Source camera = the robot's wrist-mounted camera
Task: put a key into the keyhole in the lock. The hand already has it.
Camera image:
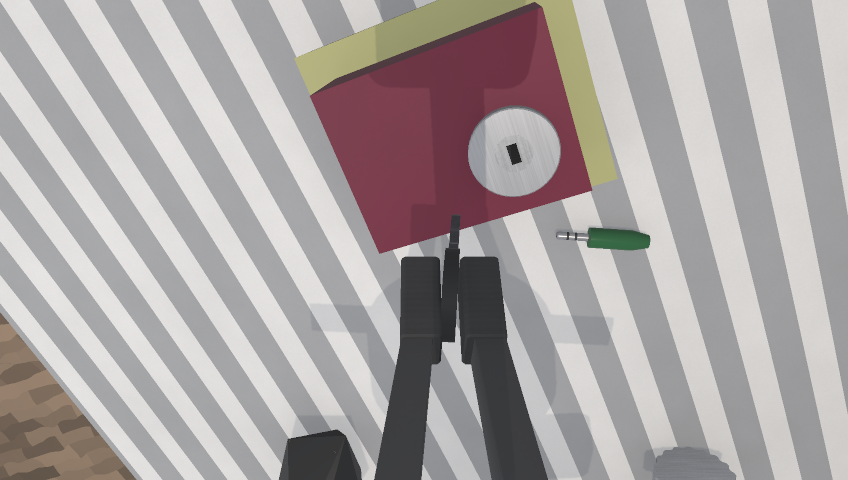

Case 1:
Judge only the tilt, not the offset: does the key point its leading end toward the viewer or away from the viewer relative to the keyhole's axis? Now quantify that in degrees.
toward, 8 degrees
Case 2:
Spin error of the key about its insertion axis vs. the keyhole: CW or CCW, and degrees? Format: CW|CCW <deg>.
CW 22
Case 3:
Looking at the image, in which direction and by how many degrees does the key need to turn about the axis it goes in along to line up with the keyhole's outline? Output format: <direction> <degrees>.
counterclockwise 22
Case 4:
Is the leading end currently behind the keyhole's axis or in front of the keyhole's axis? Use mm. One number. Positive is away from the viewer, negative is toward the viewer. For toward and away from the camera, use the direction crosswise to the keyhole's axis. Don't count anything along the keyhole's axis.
+18.0
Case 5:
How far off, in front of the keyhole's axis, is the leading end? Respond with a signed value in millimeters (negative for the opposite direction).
-18.0
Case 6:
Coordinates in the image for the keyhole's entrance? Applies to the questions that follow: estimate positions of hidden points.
[514, 154]
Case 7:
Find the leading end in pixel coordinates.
[456, 217]
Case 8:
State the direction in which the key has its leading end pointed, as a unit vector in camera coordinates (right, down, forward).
[0.08, -0.55, 0.83]
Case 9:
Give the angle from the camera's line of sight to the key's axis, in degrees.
31 degrees
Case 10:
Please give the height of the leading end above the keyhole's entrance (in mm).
10.1 mm
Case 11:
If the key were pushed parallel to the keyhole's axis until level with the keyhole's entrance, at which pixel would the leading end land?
[457, 205]
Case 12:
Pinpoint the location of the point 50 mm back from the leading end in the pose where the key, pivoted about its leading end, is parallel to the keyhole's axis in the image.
[443, 297]
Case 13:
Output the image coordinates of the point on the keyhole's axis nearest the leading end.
[515, 163]
